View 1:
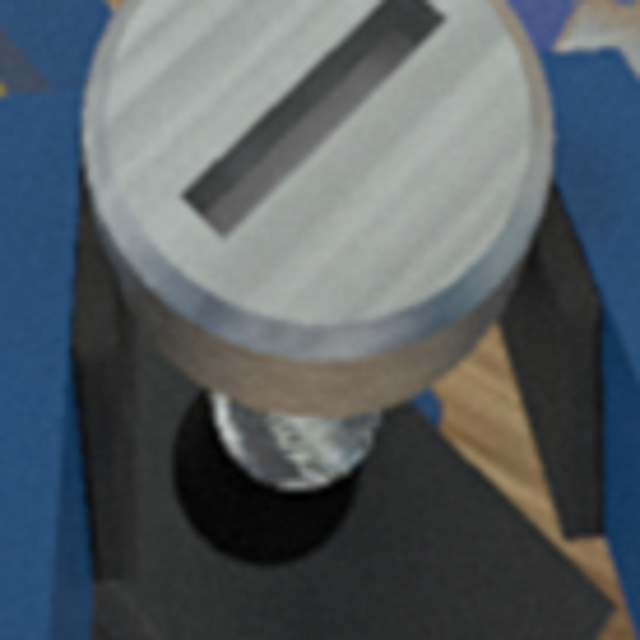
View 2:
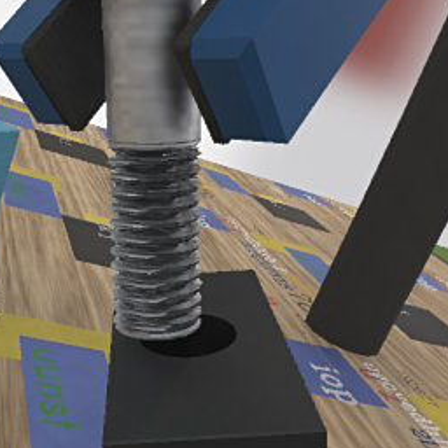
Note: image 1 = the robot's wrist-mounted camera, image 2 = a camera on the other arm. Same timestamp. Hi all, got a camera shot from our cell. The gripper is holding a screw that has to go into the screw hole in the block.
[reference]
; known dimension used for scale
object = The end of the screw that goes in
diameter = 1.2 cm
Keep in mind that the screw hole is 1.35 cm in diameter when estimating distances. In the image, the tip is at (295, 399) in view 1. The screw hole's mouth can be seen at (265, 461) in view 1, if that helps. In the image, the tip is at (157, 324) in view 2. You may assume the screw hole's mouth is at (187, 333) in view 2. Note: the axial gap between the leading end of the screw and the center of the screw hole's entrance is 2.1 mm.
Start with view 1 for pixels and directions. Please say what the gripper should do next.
Tilt the screw's back end 4° away from the camera, pivoting on its tip. Shift the screw 2 mm left and 4 mm towards the camera. Then push it straight in.
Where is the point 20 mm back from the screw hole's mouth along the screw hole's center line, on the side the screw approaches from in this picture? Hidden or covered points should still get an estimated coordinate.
(263, 361)
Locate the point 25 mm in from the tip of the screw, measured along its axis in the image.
(304, 288)
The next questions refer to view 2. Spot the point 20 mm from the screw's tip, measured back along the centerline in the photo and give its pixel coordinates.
(155, 177)
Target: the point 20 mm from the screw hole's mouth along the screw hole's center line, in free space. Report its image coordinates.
(181, 192)
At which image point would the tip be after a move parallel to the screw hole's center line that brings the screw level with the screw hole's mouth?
(158, 338)
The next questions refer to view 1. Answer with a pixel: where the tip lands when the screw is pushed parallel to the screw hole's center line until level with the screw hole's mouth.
(295, 409)
